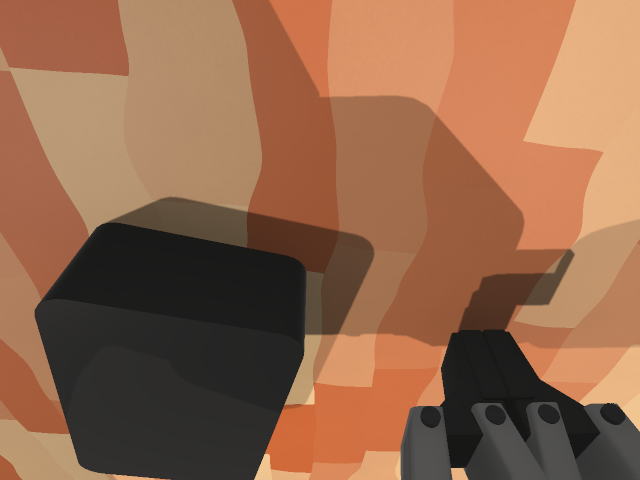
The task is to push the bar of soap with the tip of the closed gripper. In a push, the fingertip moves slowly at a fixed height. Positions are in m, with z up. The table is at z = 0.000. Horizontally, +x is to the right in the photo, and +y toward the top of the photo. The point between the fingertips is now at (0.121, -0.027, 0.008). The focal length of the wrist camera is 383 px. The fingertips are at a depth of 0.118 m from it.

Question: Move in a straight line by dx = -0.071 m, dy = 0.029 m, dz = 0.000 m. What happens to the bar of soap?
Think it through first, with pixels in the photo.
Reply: The push goes from (473, 351) to (225, 284).
In the photo, it goes mostly left.
The center of mass is at (185, 376). Projected to the push's height, it's at (189, 362).
The push's line passes above the center of mass.
Pushing left, above the center of mass, turns it counterclockwise.
Answer: It slides, and turns counterclockwise by about 35° (seen from above).
